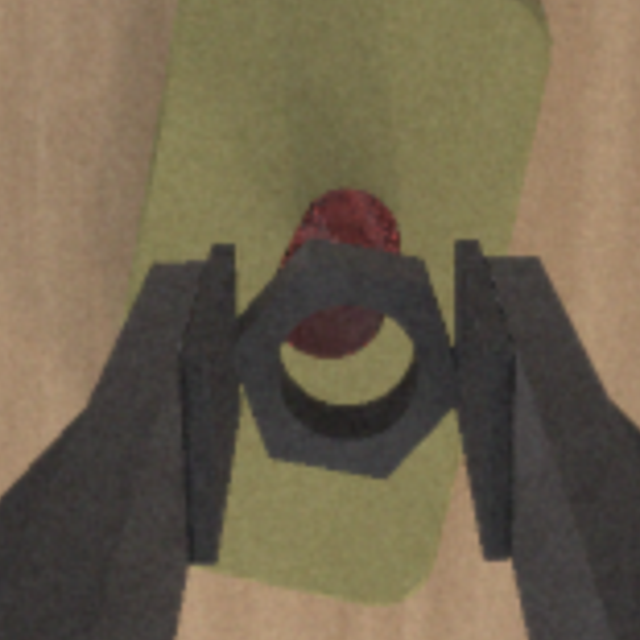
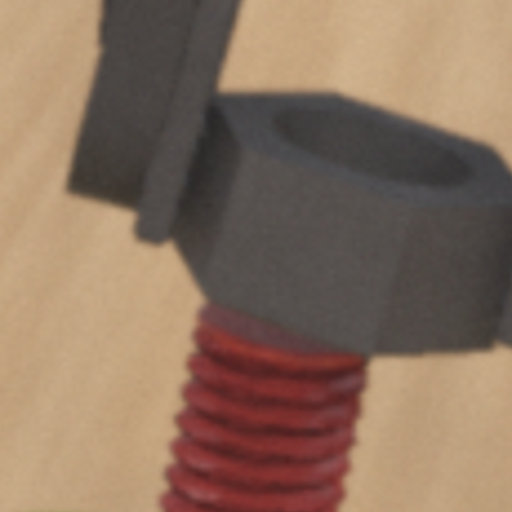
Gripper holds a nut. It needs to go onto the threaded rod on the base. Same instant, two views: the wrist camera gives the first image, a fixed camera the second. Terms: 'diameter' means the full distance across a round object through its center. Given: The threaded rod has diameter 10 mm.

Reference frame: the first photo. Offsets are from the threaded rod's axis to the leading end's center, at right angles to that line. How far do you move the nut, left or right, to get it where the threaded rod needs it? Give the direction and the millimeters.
2.4 mm left
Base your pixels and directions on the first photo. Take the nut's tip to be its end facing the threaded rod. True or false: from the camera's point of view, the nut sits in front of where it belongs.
False
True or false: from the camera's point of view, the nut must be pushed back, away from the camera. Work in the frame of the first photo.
False
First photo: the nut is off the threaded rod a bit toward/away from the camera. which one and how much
away, 1.6 mm
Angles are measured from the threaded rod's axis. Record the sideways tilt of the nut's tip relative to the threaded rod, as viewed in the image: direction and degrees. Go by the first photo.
Left, 4.7°
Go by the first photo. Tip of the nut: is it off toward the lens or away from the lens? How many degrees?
Away from the lens, 1.5°
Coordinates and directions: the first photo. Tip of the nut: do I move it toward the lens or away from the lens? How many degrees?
Toward the lens, 1.5°
